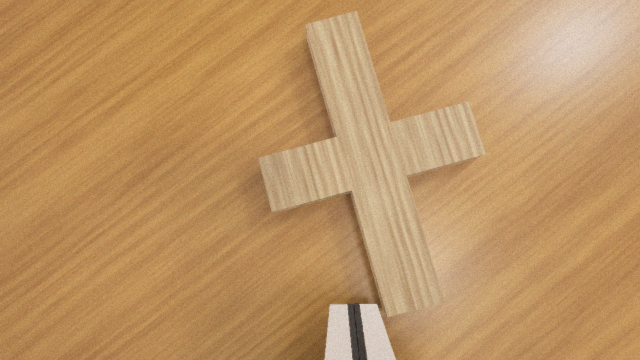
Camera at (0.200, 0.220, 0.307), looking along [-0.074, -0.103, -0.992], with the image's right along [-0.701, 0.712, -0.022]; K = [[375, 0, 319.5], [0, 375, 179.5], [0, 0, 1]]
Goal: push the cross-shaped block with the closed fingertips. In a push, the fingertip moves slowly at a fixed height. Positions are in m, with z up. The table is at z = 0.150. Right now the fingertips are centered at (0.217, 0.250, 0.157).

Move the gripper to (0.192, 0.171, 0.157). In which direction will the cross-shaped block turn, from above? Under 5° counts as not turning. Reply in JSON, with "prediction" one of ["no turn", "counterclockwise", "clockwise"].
{"prediction": "clockwise"}
